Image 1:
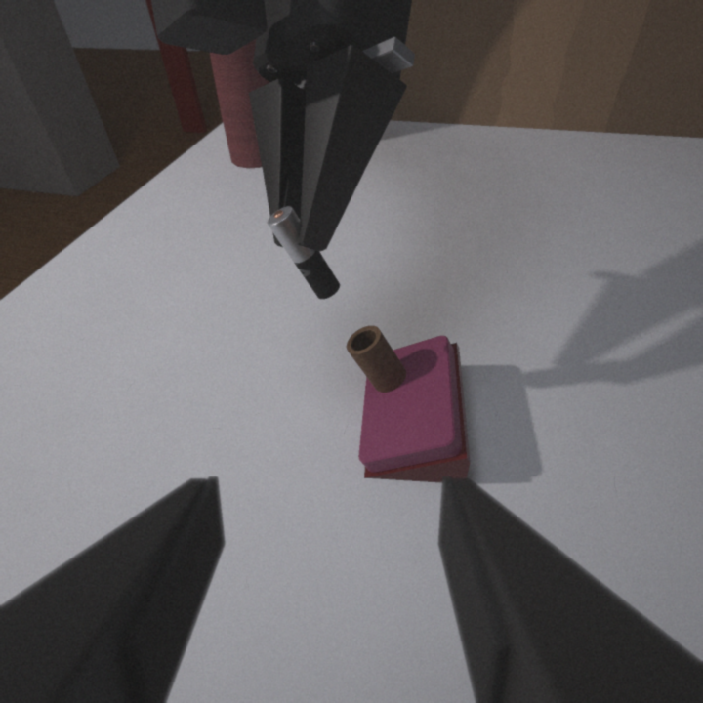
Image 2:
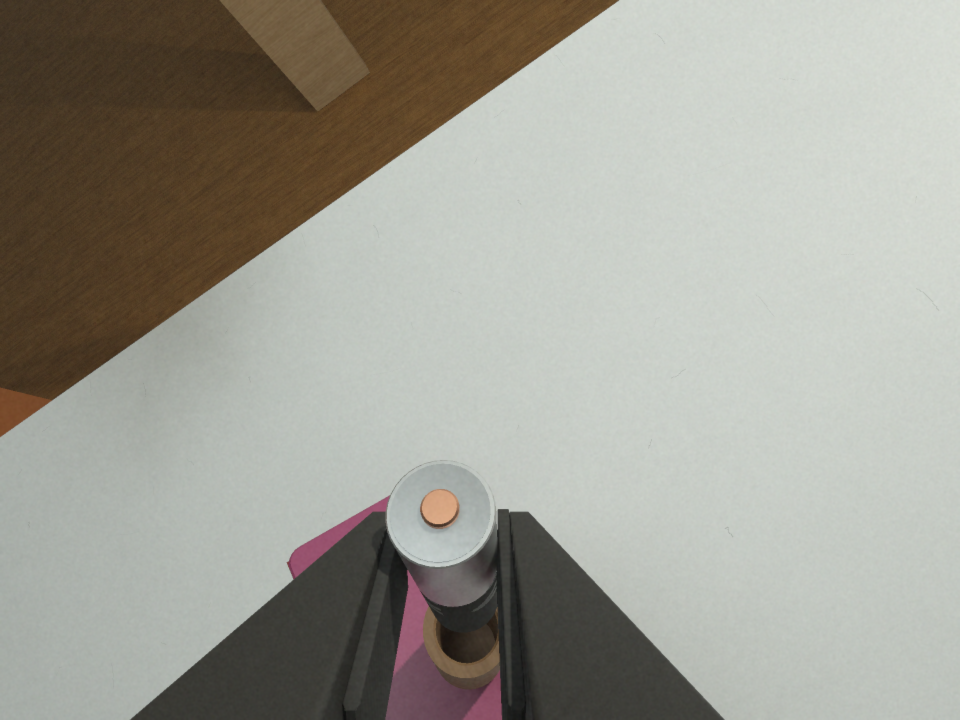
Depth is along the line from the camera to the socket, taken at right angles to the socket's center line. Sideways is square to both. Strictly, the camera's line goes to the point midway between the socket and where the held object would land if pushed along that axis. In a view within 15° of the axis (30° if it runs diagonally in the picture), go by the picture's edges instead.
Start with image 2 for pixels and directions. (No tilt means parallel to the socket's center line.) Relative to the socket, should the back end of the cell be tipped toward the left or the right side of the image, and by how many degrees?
Toward the right side, 2.2 degrees
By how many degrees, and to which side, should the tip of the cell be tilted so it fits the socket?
2.2° to the left
